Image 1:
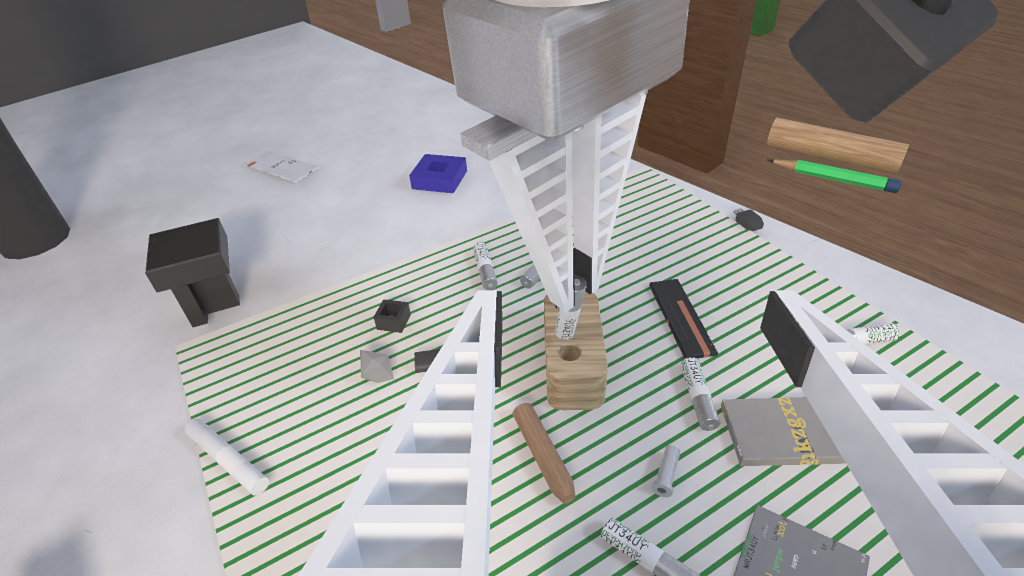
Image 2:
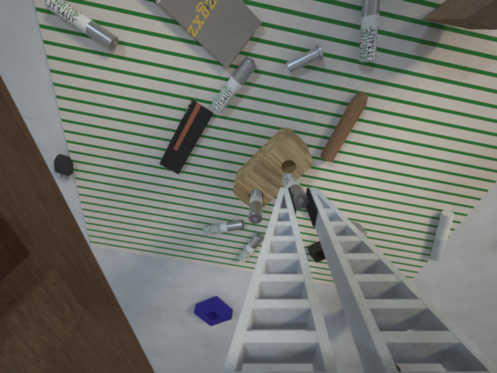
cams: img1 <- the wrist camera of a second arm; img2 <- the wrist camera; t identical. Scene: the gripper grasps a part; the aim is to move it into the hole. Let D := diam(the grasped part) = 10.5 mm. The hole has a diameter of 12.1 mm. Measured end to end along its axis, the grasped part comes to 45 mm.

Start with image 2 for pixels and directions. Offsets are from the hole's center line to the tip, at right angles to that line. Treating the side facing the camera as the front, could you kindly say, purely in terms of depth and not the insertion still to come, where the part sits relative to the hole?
Behind it
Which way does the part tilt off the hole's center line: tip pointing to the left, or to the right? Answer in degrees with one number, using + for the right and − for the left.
-5.9
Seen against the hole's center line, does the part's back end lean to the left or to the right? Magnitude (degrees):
right, 5.9°
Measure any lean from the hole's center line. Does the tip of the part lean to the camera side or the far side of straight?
It leans to the far side, by 11.8°.
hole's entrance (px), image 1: [569, 351]
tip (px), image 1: [564, 332]
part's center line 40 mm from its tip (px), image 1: [575, 287]
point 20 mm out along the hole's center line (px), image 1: [569, 326]
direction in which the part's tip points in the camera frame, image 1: [-0.06, 0.61, 0.79]
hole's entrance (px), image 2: [288, 167]
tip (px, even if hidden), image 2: [288, 179]
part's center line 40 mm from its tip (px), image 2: [298, 199]
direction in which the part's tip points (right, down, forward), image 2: [0.00, -0.32, 0.95]
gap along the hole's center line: 11.5 mm
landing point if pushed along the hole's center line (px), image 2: [287, 172]
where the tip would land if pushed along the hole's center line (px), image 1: [564, 346]
